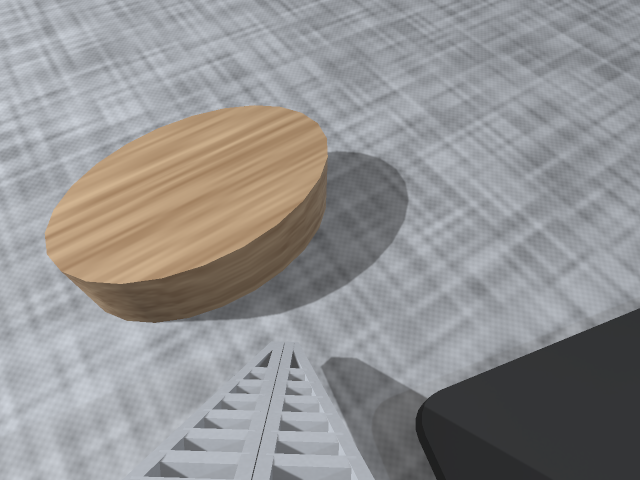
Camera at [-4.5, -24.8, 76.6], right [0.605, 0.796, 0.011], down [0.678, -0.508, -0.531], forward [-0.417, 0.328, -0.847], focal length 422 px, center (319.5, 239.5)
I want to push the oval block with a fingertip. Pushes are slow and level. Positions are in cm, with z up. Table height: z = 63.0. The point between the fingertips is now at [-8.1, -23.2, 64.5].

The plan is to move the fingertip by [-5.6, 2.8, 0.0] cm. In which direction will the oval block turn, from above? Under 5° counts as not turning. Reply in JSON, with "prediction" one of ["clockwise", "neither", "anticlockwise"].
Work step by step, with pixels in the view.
The push goes from [284, 348] to [260, 182].
In the view, it goes mostly up.
The center of mass is at [207, 208].
The push's line passes right of the center of mass.
Pushing up, right of the center of mass, turns it counterclockwise.
Answer: {"prediction": "anticlockwise"}

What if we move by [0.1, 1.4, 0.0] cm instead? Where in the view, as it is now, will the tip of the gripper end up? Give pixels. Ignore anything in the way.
[323, 322]
